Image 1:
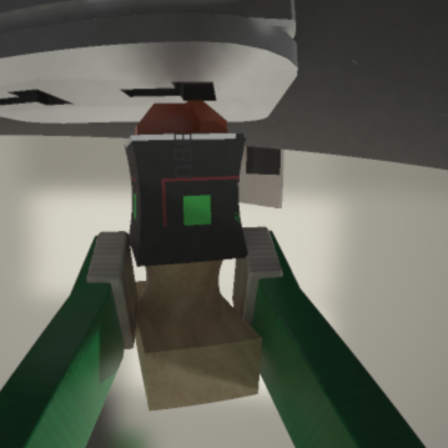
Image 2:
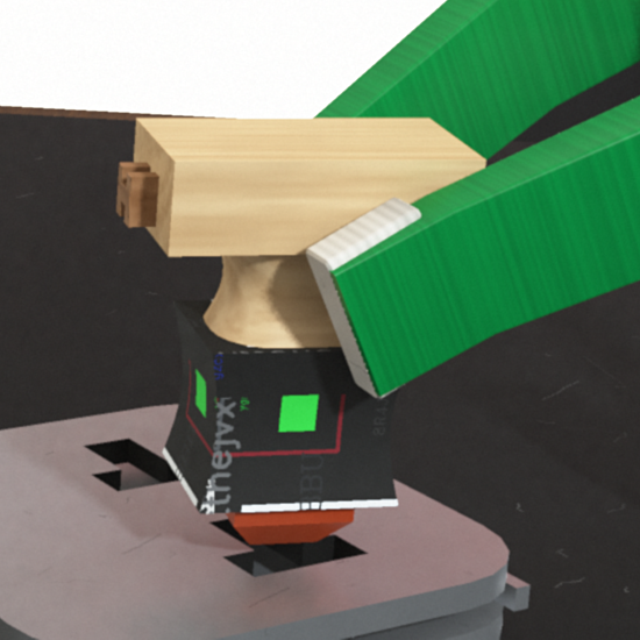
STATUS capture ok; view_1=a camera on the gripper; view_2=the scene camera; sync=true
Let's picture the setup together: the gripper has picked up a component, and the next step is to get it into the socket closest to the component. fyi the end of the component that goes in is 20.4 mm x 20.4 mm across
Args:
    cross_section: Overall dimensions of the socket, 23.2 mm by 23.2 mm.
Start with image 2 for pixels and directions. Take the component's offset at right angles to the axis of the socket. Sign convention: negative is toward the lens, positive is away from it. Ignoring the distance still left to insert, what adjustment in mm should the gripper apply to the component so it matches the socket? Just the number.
1.8
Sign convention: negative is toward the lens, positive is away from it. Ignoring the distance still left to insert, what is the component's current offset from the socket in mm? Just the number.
-1.8
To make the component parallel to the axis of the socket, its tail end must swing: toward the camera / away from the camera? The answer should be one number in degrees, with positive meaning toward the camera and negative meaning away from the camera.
-3
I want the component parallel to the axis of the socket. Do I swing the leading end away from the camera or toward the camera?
toward
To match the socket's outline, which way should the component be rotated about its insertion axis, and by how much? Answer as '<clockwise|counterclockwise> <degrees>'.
counterclockwise 18
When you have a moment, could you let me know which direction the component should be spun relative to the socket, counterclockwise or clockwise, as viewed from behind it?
Counterclockwise
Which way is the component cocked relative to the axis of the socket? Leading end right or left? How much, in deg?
left, 1°
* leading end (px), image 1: (175, 104)
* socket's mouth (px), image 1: (169, 92)
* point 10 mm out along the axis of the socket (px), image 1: (168, 131)
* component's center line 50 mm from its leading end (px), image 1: (181, 295)
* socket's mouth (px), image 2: (271, 540)
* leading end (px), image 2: (273, 528)
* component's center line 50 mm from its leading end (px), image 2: (298, 245)
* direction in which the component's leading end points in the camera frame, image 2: [-0.06, 0.94, 0.33]
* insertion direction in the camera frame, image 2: [-0.04, 0.96, 0.27]
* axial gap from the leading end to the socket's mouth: 3.0 mm
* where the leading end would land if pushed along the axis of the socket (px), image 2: (272, 544)
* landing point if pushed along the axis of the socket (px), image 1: (175, 93)
